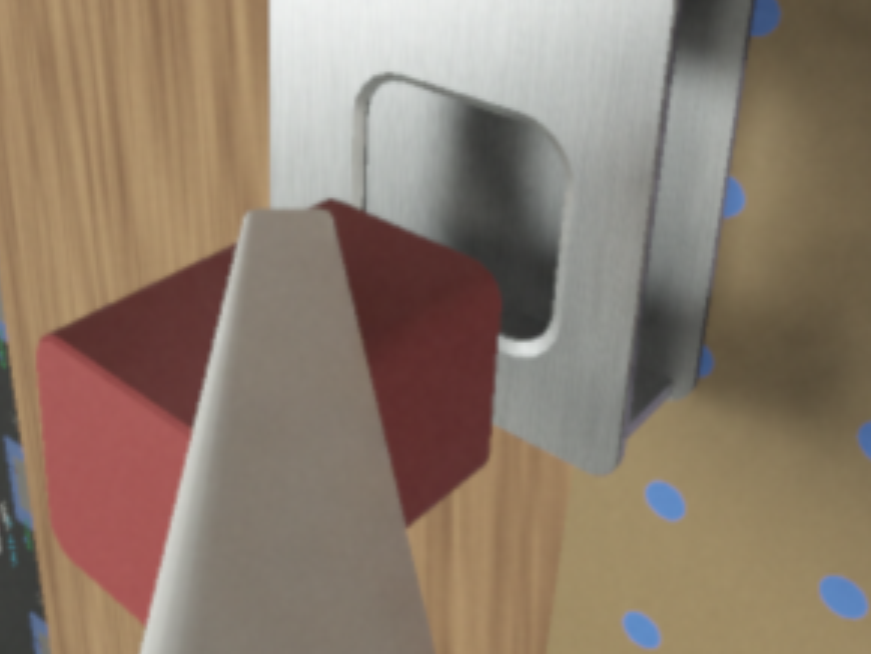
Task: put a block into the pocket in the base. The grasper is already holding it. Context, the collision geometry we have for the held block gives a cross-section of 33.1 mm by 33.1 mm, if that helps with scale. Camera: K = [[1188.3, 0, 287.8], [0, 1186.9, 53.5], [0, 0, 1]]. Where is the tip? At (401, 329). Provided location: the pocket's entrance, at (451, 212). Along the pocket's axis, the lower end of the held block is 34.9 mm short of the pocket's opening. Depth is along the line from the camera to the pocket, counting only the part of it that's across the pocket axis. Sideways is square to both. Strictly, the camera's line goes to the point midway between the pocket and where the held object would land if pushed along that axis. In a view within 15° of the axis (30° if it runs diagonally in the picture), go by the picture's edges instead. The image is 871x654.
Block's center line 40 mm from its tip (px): (188, 464)
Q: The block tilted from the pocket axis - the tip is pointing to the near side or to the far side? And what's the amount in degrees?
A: Near side, 1°
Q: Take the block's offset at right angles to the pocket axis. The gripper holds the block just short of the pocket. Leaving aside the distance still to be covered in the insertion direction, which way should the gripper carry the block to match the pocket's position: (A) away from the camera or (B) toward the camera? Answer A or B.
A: A
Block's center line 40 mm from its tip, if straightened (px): (195, 470)
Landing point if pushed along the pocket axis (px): (533, 239)
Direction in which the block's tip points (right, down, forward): [0.70, -0.25, 0.67]
